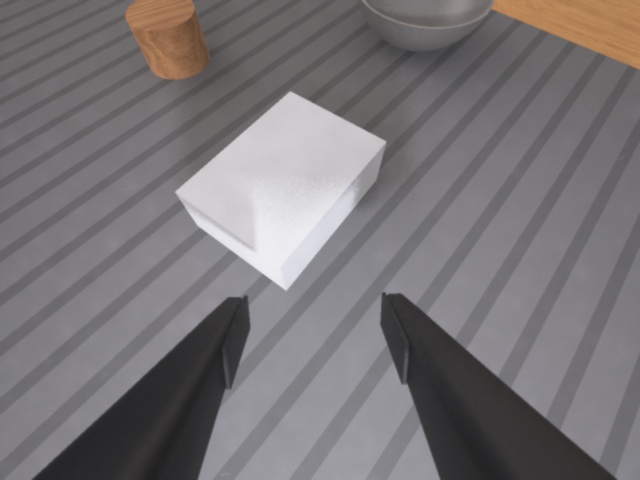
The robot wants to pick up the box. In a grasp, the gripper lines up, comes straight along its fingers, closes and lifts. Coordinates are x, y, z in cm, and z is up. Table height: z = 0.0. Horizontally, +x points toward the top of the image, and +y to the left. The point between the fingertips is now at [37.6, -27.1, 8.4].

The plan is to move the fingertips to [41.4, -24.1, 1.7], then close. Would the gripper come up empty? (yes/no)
yes

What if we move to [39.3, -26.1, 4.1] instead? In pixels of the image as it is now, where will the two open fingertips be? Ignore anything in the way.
[248, 300] and [347, 298]

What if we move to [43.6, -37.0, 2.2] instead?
[414, 249] and [496, 248]
